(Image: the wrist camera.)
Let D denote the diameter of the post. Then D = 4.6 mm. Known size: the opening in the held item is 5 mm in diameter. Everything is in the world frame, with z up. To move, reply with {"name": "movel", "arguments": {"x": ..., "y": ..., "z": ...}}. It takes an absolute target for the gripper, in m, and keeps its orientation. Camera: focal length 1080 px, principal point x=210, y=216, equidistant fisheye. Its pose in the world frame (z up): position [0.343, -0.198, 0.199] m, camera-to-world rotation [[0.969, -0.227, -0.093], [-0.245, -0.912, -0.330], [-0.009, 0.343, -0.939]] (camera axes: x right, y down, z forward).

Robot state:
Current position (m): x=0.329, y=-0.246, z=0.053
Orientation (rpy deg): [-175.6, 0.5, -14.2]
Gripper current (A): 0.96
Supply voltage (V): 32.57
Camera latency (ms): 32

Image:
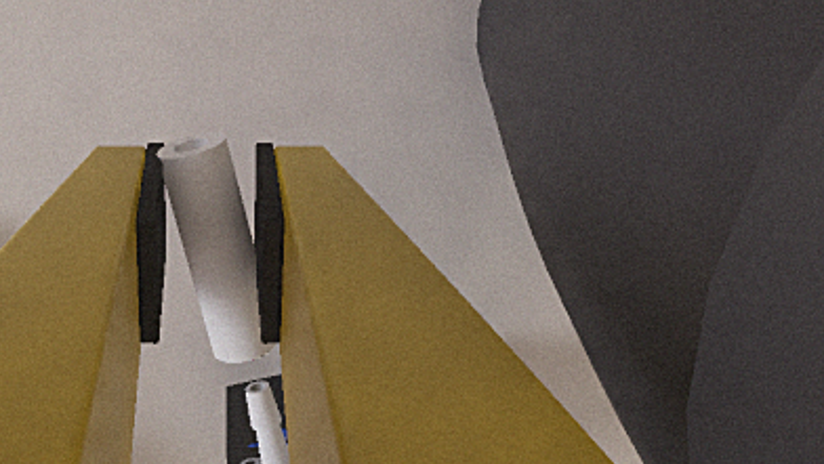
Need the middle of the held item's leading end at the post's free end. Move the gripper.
{"name": "movel", "arguments": {"x": 0.329, "y": -0.253, "z": 0.053}}
